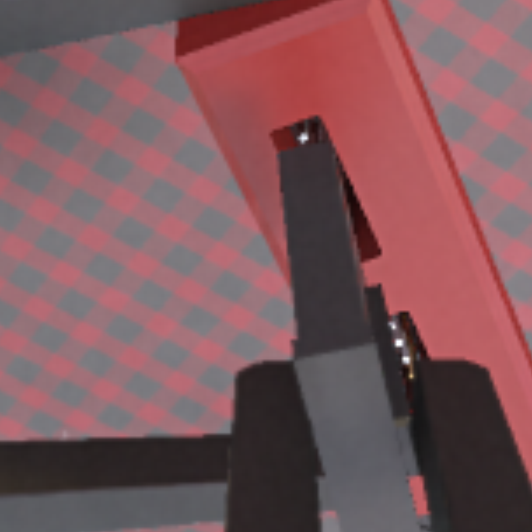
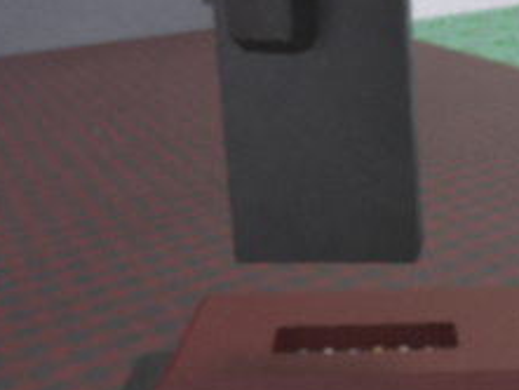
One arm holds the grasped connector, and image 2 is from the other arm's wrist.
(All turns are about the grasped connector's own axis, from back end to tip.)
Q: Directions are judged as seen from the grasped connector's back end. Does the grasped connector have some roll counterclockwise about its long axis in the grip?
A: Yes

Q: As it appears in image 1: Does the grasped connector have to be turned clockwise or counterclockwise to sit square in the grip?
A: Clockwise

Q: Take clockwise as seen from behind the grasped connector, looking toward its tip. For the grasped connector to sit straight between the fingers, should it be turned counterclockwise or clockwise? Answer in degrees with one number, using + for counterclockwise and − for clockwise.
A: -13
